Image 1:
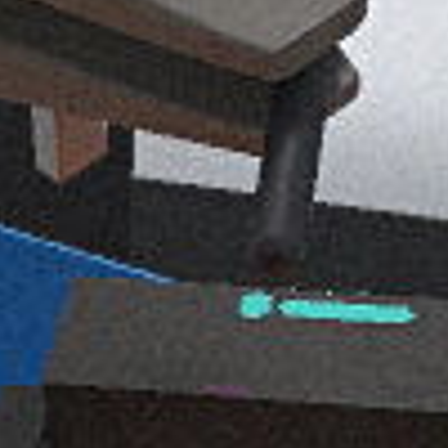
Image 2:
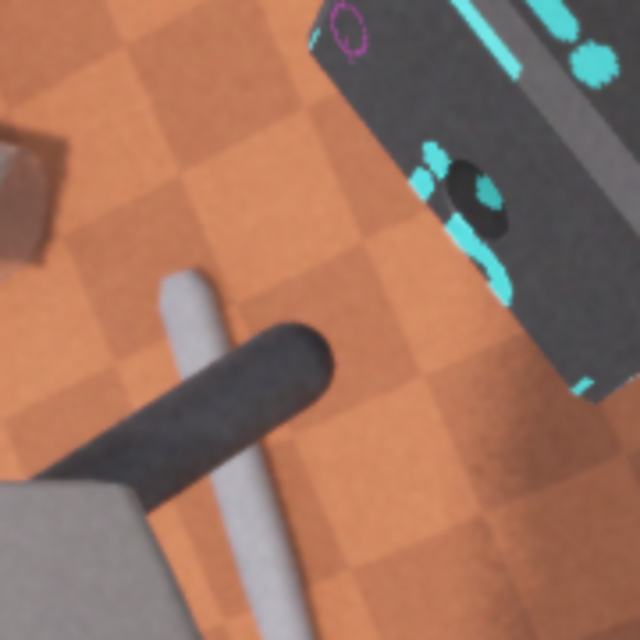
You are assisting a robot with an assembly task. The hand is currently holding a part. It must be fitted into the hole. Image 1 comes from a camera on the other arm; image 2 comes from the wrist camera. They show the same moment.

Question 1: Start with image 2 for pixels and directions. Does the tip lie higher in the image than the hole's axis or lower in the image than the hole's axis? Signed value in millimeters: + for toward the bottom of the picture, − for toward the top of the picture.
+2.7

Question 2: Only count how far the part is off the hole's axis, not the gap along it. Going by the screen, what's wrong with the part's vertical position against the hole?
It's low

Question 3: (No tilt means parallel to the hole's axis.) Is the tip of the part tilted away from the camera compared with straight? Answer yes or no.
yes

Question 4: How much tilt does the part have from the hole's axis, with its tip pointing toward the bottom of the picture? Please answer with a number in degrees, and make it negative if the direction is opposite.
+1
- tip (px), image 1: (271, 273)
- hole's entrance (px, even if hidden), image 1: (270, 384)
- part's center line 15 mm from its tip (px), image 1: (288, 170)
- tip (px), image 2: (322, 345)
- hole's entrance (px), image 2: (473, 201)
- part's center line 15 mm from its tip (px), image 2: (171, 443)
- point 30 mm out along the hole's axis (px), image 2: (169, 402)
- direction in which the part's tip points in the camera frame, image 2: [0.76, -0.50, 0.42]
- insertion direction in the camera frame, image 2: [0.79, -0.54, 0.29]
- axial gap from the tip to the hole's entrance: 17.1 mm
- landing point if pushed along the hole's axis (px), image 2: (489, 233)
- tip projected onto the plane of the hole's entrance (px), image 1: (246, 389)

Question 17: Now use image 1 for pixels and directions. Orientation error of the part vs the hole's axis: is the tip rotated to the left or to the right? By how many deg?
2 degrees right
